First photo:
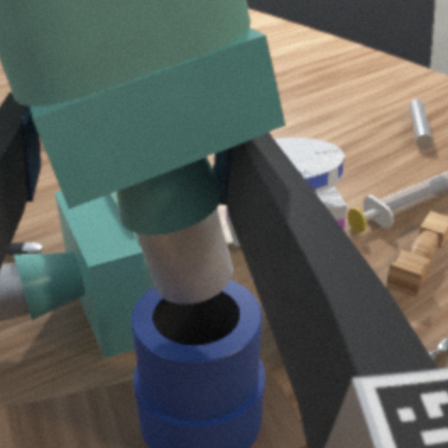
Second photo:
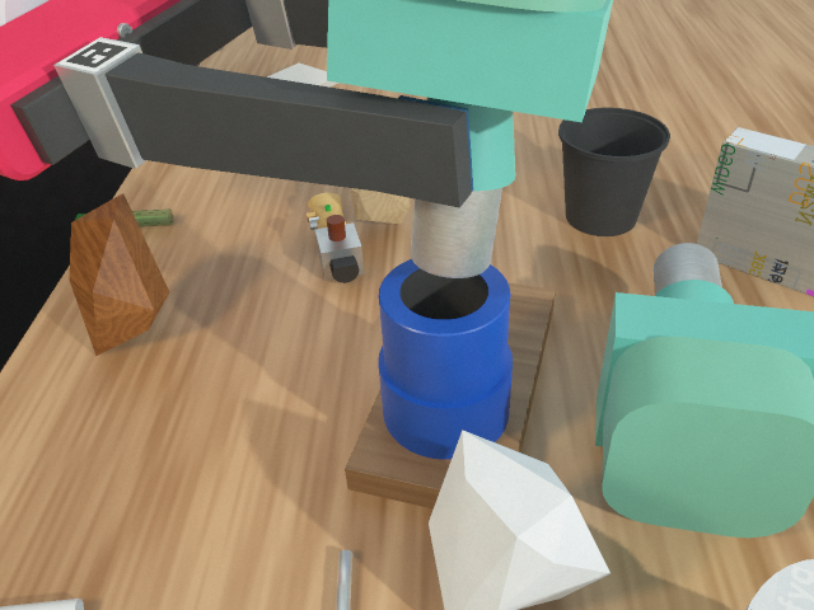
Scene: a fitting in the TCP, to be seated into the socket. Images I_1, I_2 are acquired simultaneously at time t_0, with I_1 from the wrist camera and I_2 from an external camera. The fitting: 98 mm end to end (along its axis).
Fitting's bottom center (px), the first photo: [194, 278]
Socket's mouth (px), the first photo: [196, 314]
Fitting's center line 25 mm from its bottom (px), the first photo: [172, 208]
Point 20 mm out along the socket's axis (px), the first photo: [193, 262]
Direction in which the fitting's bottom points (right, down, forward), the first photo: [0.28, 0.87, 0.40]
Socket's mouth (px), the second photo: [444, 290]
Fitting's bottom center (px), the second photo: [449, 259]
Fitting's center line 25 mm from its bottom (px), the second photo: [460, 176]
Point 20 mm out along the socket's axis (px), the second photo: [443, 234]
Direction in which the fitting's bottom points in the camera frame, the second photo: [-0.08, 0.85, 0.52]
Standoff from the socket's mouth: 0.0124 m
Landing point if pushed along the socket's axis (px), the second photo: [450, 293]
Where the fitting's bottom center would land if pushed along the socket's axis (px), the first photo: [196, 309]
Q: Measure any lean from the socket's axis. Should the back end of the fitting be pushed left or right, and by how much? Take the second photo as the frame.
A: Left, 7°
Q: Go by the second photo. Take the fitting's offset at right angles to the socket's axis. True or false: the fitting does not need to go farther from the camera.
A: False
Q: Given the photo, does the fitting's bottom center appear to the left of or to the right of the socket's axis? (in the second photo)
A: Right
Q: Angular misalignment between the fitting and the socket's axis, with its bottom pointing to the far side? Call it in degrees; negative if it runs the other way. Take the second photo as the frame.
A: -9
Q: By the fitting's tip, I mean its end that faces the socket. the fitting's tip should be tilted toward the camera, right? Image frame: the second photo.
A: no
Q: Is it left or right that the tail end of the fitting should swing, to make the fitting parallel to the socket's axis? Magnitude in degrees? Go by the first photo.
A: 11 deg right
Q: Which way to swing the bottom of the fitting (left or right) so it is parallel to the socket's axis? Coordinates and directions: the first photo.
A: Left
